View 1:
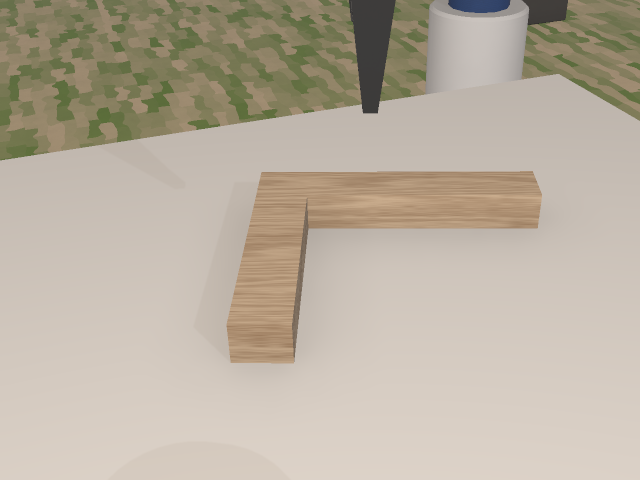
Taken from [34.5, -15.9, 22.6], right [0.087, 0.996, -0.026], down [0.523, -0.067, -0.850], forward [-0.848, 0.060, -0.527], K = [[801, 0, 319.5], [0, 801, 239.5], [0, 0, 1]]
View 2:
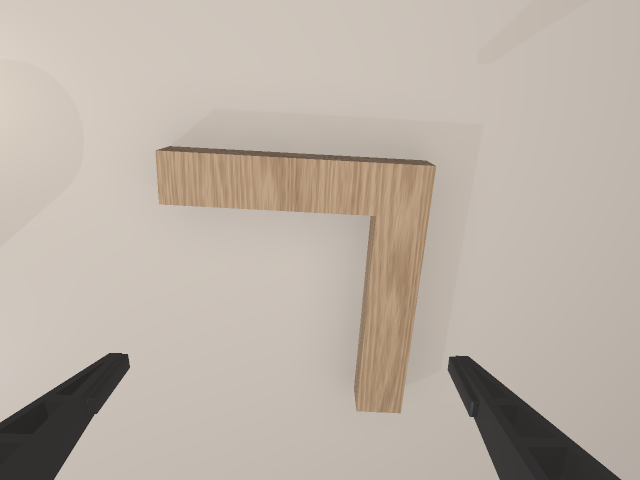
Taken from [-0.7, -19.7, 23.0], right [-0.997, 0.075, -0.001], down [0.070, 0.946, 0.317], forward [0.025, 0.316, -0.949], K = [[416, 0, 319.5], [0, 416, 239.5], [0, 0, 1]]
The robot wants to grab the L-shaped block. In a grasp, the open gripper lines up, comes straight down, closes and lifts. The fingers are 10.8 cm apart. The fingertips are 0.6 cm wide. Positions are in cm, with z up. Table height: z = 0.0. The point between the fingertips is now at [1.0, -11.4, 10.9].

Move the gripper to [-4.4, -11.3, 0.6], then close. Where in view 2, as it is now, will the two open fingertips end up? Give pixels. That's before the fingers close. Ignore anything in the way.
[302, 250] and [491, 251]

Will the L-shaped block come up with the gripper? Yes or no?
Yes

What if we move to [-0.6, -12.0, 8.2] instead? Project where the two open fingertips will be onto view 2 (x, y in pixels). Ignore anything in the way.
[196, 304] and [469, 306]

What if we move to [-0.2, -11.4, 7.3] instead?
[195, 308] and [451, 310]
